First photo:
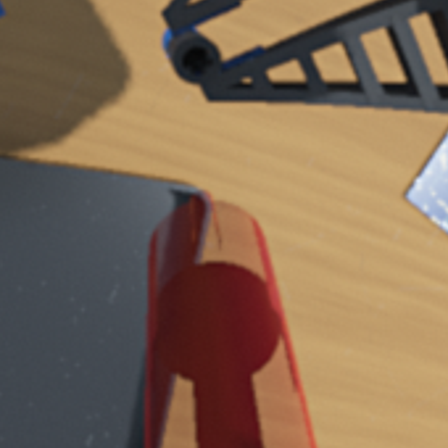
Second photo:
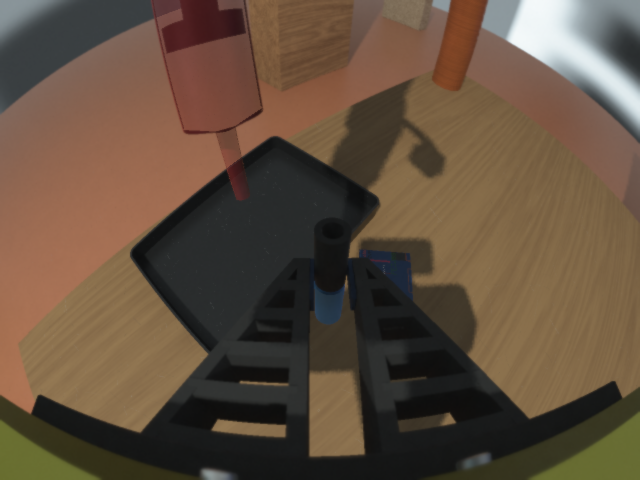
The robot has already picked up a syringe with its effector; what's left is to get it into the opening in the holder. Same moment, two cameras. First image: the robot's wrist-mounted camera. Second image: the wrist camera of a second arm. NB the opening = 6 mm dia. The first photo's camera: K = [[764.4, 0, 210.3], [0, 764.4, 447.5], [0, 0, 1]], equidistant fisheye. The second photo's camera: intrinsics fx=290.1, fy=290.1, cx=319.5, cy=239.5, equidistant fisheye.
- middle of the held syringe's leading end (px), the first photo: [201, 198]
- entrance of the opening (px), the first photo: [197, 61]
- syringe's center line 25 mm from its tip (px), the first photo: [208, 256]
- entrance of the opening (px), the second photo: [332, 230]
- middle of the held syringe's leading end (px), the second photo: [243, 196]
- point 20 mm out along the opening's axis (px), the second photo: [336, 164]
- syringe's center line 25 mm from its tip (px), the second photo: [221, 113]
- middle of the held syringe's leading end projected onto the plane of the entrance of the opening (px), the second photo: [244, 202]
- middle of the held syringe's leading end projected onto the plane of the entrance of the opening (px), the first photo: [200, 195]
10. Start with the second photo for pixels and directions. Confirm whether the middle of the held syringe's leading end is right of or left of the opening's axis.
left
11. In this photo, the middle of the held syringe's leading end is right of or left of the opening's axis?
left
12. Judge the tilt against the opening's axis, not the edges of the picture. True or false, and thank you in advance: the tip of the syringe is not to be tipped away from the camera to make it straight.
False
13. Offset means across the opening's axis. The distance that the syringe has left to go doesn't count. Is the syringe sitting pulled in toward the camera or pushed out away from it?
Pushed out away from the camera, 15.3 mm.
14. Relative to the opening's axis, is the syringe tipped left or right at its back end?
left
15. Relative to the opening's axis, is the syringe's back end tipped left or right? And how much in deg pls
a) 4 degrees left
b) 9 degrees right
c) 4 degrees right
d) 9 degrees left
a
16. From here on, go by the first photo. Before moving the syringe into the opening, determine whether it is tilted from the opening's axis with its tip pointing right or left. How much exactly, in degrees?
3 degrees right
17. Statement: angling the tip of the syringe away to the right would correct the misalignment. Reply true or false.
false
